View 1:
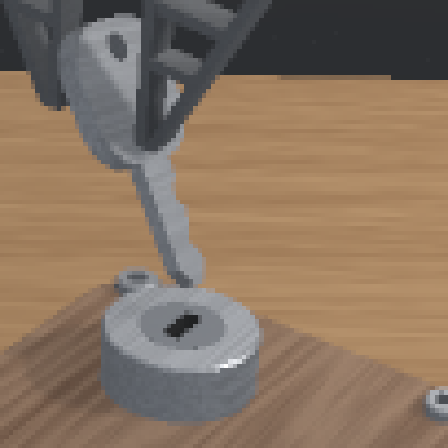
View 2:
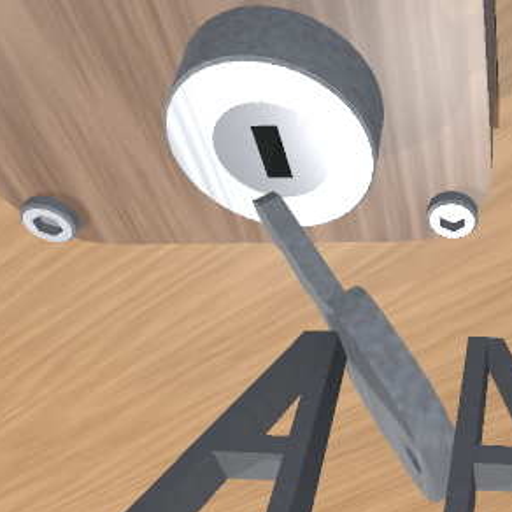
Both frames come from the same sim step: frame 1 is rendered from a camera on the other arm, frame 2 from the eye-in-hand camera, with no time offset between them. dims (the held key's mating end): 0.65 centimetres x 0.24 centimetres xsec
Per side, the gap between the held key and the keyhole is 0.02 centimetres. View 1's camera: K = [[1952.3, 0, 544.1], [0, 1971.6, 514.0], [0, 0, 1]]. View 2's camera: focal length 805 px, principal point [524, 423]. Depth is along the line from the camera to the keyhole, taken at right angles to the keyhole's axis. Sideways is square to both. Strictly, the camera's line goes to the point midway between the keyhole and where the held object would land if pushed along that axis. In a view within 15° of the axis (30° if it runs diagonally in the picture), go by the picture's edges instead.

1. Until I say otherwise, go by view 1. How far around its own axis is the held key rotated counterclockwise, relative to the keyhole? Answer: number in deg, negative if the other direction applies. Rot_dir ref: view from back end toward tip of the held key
0
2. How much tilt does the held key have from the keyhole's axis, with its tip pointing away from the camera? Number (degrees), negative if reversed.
-26
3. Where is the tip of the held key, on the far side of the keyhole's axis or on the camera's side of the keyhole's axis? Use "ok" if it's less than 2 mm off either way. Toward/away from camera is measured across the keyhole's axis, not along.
ok
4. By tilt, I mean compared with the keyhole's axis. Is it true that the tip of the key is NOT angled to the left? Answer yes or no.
yes
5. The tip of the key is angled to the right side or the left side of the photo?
It is angled to the right side.
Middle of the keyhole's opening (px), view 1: [182, 325]
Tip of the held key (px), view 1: [193, 285]
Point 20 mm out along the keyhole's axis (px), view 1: [190, 201]
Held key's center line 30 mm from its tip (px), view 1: [118, 78]
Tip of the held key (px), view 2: [264, 202]
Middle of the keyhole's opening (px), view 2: [272, 152]
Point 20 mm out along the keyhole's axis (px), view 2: [238, 288]
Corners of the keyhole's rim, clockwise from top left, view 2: [250, 125], [277, 125], [293, 177], [268, 177]
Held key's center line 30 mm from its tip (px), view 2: [405, 413]
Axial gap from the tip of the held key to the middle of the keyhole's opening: 5.9 mm
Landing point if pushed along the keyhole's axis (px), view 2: [273, 165]
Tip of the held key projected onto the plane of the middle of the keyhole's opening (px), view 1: [190, 321]
